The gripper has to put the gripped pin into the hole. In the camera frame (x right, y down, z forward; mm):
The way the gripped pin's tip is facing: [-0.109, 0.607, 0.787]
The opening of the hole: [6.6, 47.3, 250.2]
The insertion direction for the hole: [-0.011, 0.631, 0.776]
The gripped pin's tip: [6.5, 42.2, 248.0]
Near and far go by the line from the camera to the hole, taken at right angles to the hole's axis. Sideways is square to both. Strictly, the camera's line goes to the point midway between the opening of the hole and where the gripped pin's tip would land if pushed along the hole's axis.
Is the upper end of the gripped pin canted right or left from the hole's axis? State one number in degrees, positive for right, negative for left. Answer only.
6
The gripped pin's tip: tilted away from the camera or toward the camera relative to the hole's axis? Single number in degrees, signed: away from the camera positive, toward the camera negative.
1
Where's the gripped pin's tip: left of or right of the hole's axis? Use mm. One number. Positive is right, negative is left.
-0.4
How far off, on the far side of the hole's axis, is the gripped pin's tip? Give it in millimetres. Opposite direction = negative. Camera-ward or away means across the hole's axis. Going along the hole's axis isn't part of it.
2.5
